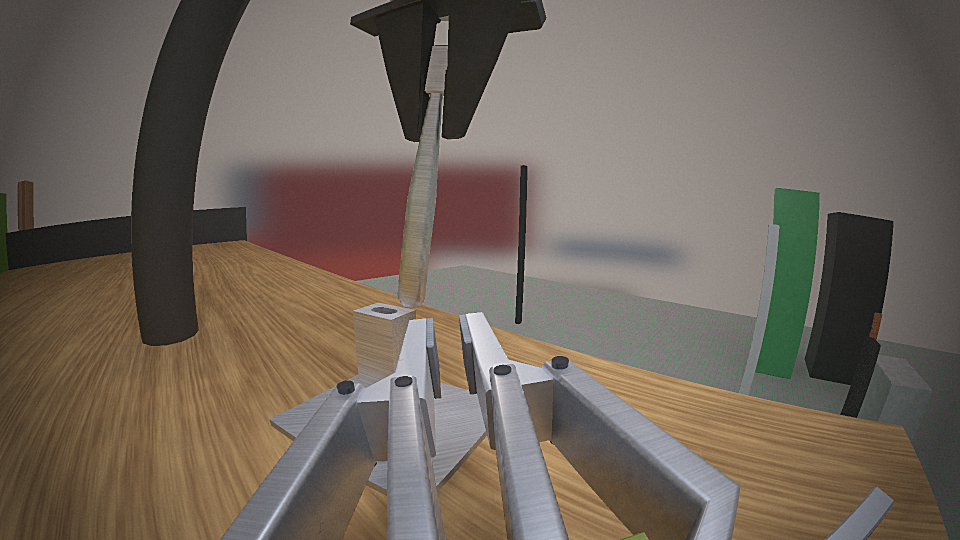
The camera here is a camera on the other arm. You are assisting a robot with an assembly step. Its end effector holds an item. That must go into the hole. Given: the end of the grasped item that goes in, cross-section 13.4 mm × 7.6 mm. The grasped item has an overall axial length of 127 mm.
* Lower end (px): (410, 306)
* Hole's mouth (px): (384, 310)
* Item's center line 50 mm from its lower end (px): (421, 199)
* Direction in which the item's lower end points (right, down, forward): [-0.13, 0.98, 0.15]
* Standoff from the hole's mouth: 3.3 mm
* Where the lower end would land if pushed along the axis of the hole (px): (410, 312)
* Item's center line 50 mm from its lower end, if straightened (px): (409, 199)

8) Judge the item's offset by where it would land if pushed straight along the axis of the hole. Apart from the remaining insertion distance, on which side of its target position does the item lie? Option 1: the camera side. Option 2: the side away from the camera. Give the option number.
1

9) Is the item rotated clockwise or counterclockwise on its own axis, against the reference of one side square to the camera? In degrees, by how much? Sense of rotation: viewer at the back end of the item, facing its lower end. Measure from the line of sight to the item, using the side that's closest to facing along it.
Clockwise, 17°

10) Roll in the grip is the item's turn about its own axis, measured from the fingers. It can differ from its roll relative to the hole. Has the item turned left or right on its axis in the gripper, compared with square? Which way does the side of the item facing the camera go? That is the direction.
Right

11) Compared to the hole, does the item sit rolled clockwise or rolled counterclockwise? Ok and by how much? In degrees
Counterclockwise, 18°
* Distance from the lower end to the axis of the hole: 13.8 mm
